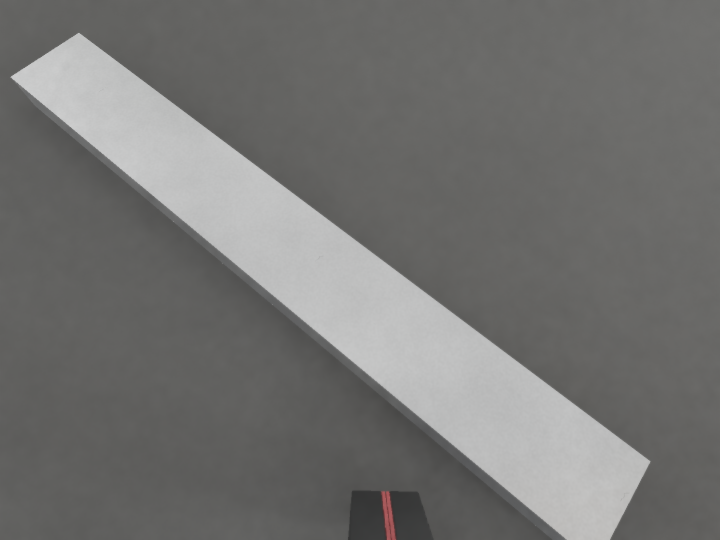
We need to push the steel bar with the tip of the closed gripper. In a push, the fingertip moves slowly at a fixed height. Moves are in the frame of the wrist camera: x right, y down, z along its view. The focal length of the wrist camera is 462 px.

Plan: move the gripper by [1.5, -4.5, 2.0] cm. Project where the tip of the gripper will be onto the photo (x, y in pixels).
[430, 332]

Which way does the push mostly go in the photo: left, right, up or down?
up

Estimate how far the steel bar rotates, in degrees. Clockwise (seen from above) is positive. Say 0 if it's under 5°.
-14

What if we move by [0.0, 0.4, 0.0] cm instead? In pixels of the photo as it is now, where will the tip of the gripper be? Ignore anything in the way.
[384, 536]

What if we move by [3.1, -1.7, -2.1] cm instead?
[538, 491]

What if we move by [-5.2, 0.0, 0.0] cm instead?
[182, 519]
